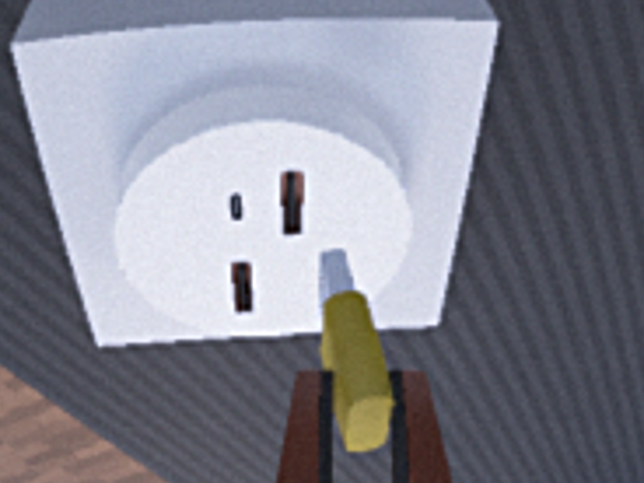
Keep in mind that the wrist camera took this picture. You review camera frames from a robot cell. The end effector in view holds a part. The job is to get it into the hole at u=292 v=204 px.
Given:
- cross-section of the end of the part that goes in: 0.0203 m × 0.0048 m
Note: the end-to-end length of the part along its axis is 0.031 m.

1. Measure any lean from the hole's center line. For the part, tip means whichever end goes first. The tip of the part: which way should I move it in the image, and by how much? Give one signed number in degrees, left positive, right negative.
-6°
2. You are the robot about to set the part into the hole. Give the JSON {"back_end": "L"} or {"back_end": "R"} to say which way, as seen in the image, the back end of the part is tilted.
{"back_end": "R"}
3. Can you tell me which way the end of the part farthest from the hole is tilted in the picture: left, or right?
Right
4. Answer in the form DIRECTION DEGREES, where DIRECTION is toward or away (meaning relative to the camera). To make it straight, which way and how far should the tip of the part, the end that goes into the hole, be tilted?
away 8
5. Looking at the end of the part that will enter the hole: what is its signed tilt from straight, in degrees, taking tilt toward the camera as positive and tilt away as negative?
8°
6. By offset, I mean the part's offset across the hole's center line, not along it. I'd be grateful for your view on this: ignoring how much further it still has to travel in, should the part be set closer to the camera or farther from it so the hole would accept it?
farther
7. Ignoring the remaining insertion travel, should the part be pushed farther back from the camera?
Yes.
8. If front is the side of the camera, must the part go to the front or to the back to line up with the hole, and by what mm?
To the back, 15 mm.
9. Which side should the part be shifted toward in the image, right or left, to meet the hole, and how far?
Left, 6 mm
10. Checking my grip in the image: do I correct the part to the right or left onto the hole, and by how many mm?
Left, 6 mm
